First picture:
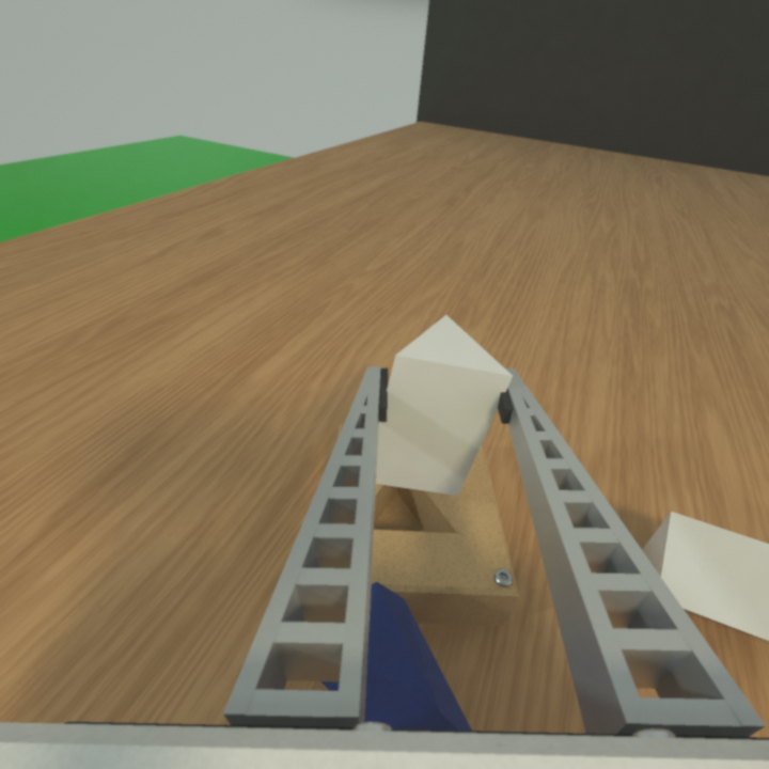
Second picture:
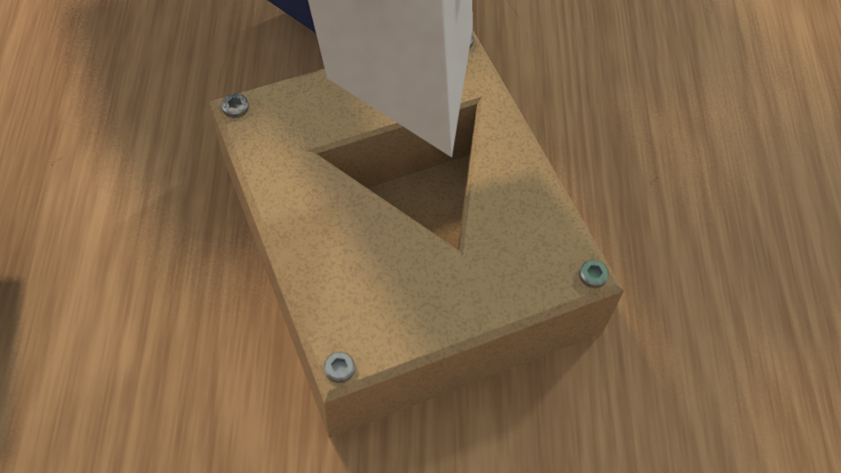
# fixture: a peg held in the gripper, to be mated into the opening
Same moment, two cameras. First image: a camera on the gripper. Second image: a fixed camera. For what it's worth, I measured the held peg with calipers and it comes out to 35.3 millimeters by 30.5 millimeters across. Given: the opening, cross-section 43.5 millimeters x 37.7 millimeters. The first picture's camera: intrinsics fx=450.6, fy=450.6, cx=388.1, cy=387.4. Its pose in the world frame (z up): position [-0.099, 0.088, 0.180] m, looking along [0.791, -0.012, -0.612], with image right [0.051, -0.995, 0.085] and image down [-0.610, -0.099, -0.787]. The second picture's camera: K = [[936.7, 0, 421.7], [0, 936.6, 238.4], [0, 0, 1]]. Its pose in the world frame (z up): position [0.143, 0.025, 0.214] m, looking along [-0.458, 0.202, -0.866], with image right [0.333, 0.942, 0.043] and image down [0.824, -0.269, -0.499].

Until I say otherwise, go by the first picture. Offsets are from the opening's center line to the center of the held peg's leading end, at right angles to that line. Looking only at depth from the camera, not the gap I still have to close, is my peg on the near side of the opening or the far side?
It's on the near side.
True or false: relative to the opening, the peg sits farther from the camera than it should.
False
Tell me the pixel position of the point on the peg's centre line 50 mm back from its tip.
(446, 362)
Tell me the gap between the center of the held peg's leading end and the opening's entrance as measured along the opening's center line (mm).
26 mm
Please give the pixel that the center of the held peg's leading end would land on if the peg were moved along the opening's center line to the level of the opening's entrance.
(403, 510)
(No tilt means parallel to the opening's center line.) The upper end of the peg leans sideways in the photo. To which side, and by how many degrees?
Right, 6.3°
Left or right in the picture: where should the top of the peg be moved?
Left
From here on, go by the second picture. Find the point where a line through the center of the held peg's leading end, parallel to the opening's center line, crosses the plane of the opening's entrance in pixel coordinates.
(412, 154)
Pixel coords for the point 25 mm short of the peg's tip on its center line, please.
(408, 8)
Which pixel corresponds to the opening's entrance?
(417, 164)
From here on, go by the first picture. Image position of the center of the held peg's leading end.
(410, 467)
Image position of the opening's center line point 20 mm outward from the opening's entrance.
(409, 471)
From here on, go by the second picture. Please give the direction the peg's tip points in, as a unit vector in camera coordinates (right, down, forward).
[0.06, 0.46, 0.88]
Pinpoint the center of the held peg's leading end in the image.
(416, 85)
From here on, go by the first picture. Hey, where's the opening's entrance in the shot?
(403, 503)
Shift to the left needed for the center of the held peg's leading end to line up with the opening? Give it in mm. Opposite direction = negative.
0
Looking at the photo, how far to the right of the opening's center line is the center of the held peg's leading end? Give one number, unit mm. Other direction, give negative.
0
